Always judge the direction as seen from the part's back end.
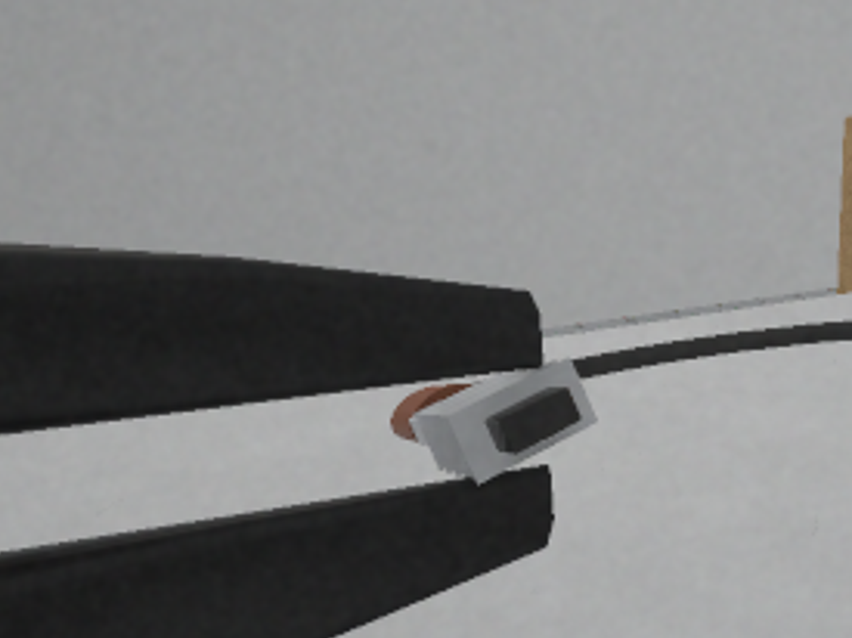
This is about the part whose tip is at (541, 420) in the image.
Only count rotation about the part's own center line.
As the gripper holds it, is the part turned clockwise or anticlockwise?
Clockwise
